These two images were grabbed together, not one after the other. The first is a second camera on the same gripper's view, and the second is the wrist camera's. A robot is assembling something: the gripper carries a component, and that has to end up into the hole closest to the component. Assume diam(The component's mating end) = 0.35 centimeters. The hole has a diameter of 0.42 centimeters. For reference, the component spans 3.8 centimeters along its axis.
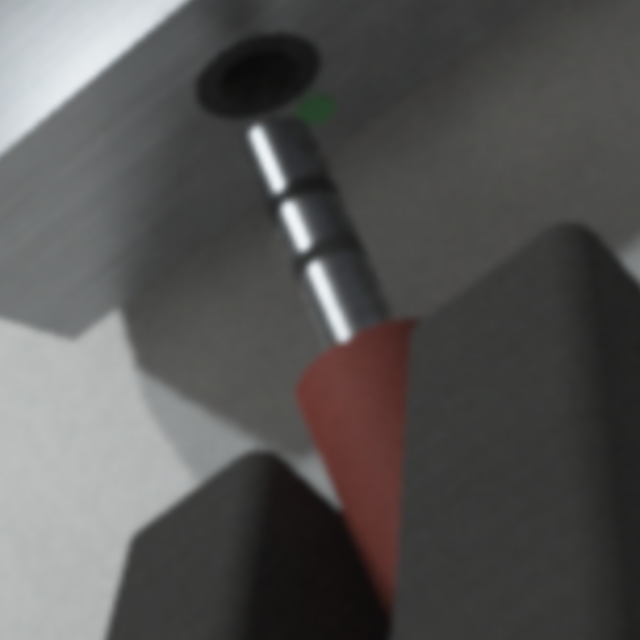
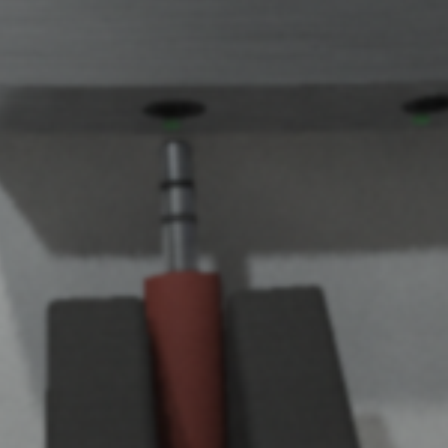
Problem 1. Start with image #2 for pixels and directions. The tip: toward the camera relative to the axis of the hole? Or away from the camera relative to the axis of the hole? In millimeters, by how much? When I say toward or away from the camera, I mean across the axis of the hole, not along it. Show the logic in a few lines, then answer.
Image #2: tip at (175, 143), hole at (174, 109)
Image #1: tip at (273, 131), hole at (258, 76)
Let g be the gap along the axis, d the offset away from image #2's camera, and s the offset to the right in image #2
s ≈ 0.0 mm
In image #2 it looks 3.4 mm out along the axis: 0.95 g + 0.3 d = 3.4
In image #1 it looks -0.2 mm across the axis (right is positive): 0.52 d + 0.85 s = -0.2
Solving: g = 3.7 mm, d = -0.4 mm
Answer: Toward, 0.4 mm
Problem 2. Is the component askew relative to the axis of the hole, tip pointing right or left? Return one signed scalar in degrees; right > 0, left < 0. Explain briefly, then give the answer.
Tip at (175, 143)
20 mm back along its center line: (184, 337)
If it were straight, that would be at (174, 337)
The difference has a component of 10.1 px right
At about 10.29 px/mm, that's 10.1 / 10.29 = 1.0 mm
Its back end leans asin(1.0 / 20) = 3° that way, so its tip points left
Answer: -3
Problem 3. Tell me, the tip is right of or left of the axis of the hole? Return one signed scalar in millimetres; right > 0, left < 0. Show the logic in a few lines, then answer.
Tip at (175, 143), hole at (174, 109)
Gap along the axis ≈ 3.8 mm
Pushed straight in, it lands at (174, 108)
Its miss has a component of 0.3 px right
Scale that way ≈ 9.67 px/mm
Offset = 0.3 / 9.67 = 0.0 mm
Answer: 0.0
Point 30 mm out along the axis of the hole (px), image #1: (460, 621)
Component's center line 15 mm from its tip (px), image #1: (384, 386)
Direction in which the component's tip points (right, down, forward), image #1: [-0.39, -0.81, 0.44]
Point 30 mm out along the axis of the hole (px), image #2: (173, 399)
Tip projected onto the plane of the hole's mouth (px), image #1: (252, 73)
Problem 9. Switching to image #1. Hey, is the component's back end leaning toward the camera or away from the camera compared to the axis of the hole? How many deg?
Toward, 1°
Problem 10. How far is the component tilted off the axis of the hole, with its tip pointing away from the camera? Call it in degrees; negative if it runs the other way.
+1
